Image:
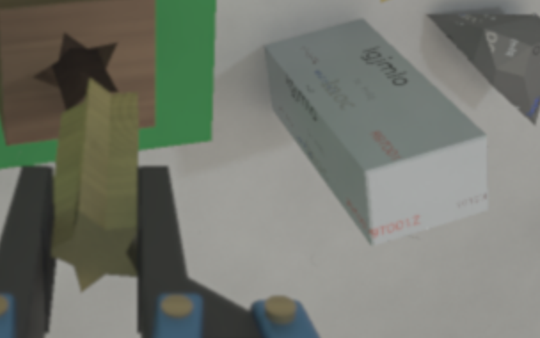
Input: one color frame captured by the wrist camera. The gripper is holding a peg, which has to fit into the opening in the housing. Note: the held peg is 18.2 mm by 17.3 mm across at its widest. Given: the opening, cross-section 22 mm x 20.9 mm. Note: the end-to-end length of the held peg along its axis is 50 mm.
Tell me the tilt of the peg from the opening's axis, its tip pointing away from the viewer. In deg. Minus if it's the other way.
5

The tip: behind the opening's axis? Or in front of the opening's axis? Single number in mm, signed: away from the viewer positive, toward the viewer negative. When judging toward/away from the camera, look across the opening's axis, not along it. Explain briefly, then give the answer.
Tip at [103, 113], opening at [80, 71]
Gap along the axis ≈ 13.7 mm
Pushed straight in, it lands at [91, 85]
Its miss has a component of 16.9 px away from the viewer
Scale that way ≈ 3.64 px/mm
Offset = 16.9 / 3.64 = 4.6 mm
Answer: 4.6

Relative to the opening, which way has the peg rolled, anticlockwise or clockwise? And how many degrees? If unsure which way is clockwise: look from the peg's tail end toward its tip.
0°

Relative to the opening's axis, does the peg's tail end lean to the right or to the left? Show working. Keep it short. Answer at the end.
Tip at [103, 113]
50 mm back along its center line: [96, 251]
If it were straight, that would be at [160, 249]
The difference has a component of 59.8 px to the left
At about 5.52 px/mm, that's 59.8 / 5.52 = 10.8 mm
Its tail end leans asin(10.8 / 50) = 12° that way, so its tip points to the right
Answer: left

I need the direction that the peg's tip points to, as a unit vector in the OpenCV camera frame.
[0.00, -0.39, 0.92]
